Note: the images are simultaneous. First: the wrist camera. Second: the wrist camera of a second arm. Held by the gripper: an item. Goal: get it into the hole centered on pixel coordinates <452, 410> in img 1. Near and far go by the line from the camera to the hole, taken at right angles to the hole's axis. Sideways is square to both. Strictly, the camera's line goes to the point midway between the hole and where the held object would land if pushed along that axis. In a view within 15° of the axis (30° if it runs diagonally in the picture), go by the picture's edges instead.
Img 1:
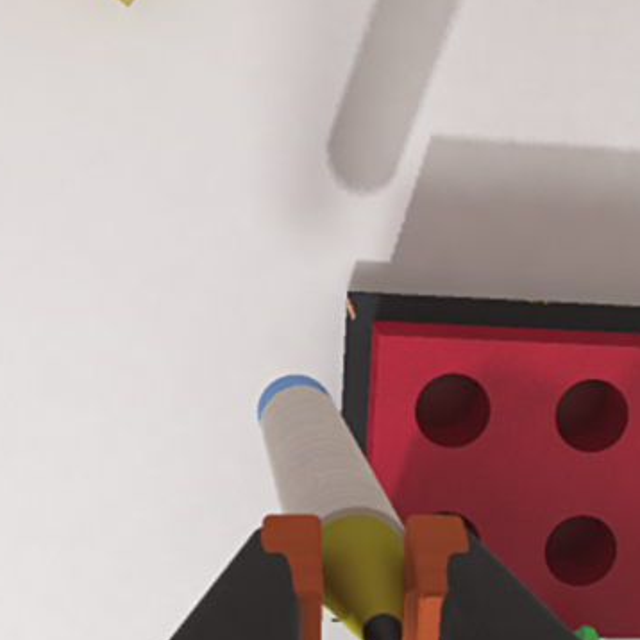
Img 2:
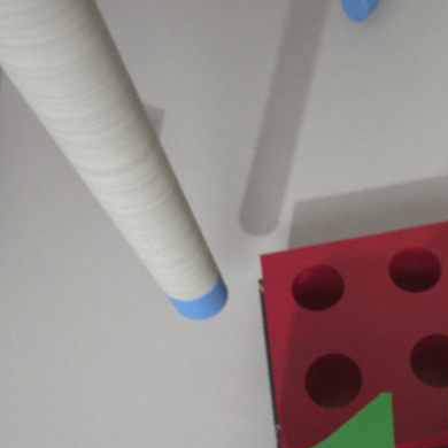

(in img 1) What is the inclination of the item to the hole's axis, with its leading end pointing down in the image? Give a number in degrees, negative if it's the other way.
-1
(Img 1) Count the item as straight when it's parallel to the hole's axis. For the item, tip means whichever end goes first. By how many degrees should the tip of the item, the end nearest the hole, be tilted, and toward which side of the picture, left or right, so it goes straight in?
5° to the right
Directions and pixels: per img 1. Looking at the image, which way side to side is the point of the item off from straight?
Left
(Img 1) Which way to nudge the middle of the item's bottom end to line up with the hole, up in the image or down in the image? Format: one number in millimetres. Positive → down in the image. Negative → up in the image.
+2.3
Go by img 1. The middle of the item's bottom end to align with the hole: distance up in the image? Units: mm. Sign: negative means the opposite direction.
-2.3
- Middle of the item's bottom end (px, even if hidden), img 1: (294, 410)
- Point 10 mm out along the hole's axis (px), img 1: (458, 419)
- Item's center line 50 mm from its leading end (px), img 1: (316, 466)
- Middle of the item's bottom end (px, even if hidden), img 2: (201, 297)
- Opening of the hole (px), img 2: (317, 287)
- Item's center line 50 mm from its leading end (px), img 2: (138, 189)
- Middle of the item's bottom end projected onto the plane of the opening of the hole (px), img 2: (209, 307)
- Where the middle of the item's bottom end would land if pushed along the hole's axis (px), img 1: (295, 404)
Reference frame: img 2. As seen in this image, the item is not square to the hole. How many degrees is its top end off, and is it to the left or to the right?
5 degrees, to the right
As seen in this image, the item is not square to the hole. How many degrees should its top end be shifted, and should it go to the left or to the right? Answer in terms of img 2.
5 degrees, to the left
